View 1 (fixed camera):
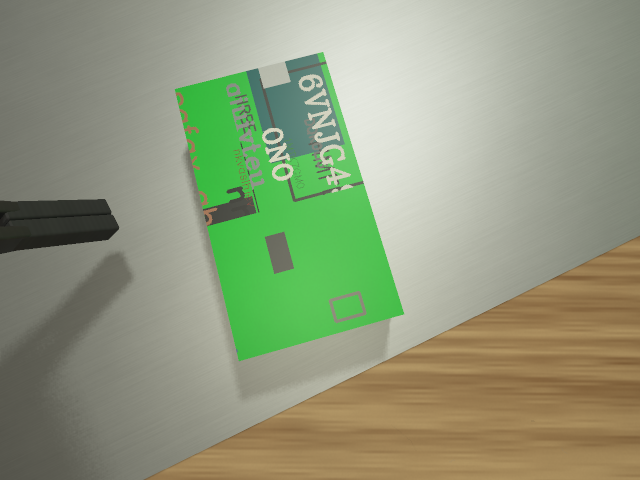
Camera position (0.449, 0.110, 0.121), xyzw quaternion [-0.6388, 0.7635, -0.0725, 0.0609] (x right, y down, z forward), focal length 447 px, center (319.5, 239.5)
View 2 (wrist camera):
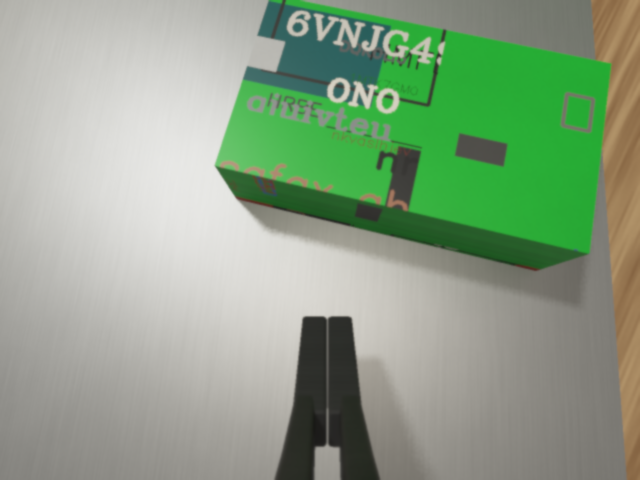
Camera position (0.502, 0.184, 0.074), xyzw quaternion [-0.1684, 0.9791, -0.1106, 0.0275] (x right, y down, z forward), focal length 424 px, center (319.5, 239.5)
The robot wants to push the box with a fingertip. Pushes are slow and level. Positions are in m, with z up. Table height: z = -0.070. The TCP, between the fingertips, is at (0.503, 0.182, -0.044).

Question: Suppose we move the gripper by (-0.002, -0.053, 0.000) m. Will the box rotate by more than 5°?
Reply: No

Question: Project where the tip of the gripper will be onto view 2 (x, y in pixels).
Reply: (392, 162)

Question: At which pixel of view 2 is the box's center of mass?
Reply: (407, 137)

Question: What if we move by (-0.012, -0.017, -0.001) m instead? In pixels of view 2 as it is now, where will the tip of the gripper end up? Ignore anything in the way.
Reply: (387, 286)

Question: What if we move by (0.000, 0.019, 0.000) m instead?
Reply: (303, 398)
